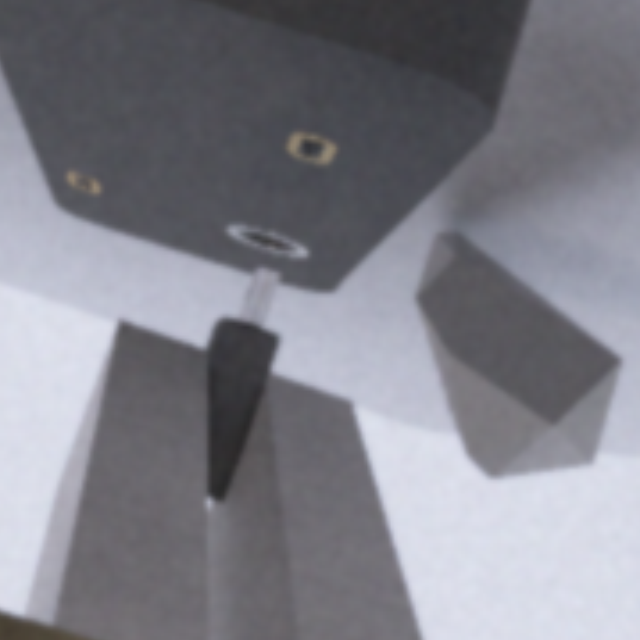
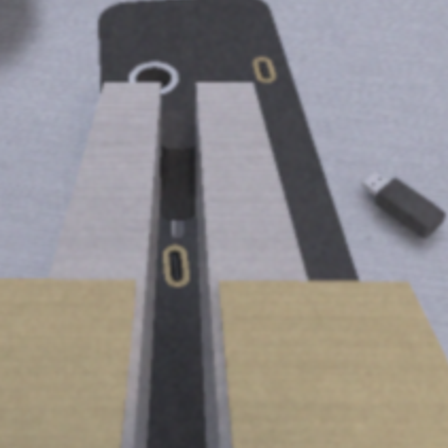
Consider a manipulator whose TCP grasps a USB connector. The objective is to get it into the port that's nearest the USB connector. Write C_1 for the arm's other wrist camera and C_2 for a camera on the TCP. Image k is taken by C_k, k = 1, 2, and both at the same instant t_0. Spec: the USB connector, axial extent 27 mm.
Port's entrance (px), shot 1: [311, 148]
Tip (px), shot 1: [267, 271]
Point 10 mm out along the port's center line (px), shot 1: [287, 226]
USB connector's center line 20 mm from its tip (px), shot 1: [213, 430]
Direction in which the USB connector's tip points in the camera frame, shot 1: [0.33, -0.94, 0.07]
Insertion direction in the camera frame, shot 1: [0.30, -0.95, 0.11]
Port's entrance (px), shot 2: [176, 265]
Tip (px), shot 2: [177, 223]
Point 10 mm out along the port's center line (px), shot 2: [175, 238]
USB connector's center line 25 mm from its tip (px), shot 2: [178, 138]
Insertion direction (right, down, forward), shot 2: [0.02, 0.77, 0.64]
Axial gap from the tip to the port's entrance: 16.1 mm
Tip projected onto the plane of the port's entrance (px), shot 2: [178, 267]
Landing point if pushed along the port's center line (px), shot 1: [307, 145]
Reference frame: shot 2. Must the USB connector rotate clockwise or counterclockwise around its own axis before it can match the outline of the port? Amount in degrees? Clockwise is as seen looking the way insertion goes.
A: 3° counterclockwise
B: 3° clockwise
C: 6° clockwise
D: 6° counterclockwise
D
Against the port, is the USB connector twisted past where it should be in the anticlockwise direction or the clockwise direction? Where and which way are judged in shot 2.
clockwise
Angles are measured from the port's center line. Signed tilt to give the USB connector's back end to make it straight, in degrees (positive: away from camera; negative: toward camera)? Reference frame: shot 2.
-3°
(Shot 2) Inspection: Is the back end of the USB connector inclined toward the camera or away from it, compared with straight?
The back end is inclined 3° away from the camera.
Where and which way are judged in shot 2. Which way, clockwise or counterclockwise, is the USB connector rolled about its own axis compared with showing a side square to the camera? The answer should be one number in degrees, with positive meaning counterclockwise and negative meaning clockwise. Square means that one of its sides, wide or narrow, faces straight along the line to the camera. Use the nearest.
0
